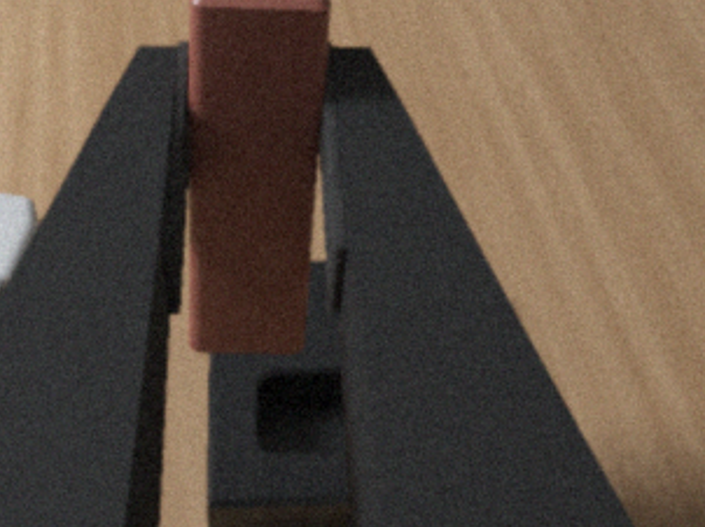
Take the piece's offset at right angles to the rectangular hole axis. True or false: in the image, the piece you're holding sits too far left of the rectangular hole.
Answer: True

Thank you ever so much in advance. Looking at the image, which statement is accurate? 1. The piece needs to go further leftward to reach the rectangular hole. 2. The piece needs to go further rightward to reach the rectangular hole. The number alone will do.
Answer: 2

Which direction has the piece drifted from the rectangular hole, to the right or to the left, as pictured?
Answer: It has drifted to the left.

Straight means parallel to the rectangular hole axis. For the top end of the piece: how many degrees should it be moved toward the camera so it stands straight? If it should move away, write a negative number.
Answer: +15°

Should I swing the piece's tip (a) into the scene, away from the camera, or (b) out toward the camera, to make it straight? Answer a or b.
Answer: a

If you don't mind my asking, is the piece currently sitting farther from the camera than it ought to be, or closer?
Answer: closer

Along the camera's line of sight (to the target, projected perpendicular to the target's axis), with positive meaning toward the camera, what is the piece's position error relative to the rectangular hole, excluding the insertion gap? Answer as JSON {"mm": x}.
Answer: {"mm": 3}
